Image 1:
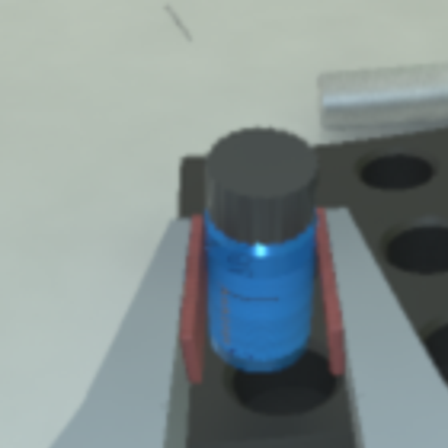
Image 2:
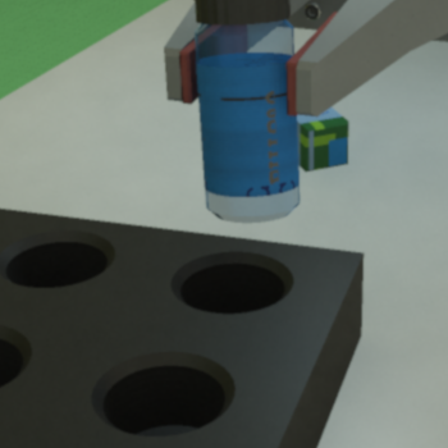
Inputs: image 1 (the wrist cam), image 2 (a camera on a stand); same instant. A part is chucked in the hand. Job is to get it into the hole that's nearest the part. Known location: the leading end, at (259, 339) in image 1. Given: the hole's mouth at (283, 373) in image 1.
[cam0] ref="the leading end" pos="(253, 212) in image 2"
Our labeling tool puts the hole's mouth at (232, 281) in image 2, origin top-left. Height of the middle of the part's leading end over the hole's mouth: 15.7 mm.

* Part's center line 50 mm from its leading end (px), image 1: (262, 172)
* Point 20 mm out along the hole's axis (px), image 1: (276, 312)
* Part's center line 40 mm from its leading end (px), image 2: (243, 22)
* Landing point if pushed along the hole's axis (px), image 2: (255, 275)
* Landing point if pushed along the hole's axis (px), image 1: (265, 386)

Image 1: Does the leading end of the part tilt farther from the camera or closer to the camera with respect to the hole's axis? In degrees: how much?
Farther, 10°

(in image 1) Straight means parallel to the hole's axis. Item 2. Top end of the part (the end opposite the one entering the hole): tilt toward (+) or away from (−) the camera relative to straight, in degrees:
10°

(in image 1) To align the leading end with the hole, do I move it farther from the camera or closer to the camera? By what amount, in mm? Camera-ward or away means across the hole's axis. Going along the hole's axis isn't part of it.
Farther, 4 mm

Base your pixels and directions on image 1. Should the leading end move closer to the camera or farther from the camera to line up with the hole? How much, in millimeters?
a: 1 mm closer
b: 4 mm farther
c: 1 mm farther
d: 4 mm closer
b

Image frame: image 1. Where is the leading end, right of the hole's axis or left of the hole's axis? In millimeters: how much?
Left, 4 mm

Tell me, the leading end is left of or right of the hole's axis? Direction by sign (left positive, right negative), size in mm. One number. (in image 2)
-5
